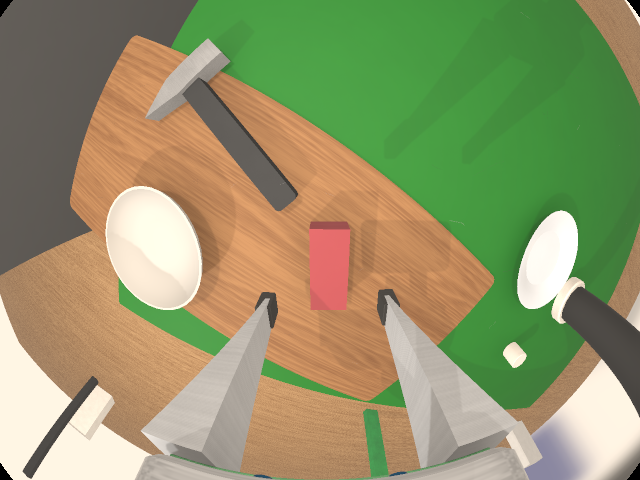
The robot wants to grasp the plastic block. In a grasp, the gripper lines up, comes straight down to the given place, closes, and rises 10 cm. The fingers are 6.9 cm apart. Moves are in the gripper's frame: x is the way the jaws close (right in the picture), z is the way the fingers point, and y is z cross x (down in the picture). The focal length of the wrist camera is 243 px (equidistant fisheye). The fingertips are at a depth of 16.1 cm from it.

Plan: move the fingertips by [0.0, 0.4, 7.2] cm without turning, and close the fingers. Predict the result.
It's held firmly, and lifts cleanly.

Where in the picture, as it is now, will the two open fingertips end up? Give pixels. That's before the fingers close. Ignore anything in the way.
[290, 265] and [362, 263]

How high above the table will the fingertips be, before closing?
2.5 cm
